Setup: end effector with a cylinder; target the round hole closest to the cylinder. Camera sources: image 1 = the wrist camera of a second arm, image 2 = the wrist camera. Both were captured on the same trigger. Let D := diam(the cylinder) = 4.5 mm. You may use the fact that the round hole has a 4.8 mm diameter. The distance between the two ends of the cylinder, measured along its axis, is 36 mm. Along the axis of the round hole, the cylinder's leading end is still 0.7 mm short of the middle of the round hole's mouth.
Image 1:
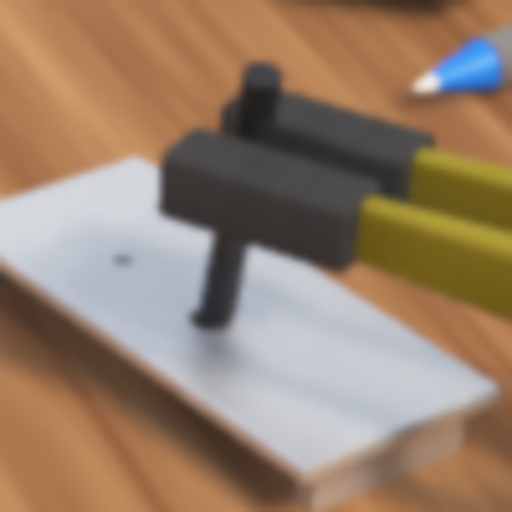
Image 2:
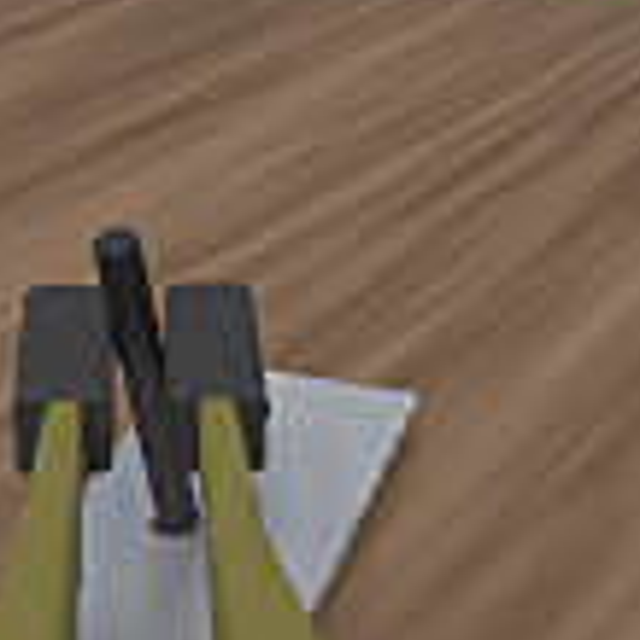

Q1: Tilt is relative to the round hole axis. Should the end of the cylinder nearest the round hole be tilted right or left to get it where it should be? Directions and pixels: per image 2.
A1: left
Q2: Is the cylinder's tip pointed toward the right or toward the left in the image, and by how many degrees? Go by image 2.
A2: Toward the right, 9°
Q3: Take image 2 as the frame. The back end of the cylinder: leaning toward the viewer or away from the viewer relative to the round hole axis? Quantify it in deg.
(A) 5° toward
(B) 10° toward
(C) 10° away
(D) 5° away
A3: B
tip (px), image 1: [216, 312]
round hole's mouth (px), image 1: [210, 318]
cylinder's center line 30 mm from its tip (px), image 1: [254, 116]
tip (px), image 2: [178, 519]
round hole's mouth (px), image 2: [173, 522]
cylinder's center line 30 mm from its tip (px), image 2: [127, 292]
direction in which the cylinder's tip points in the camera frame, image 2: [0.18, 0.78, 0.60]
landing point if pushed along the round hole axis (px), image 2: [178, 524]
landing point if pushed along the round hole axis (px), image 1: [216, 317]
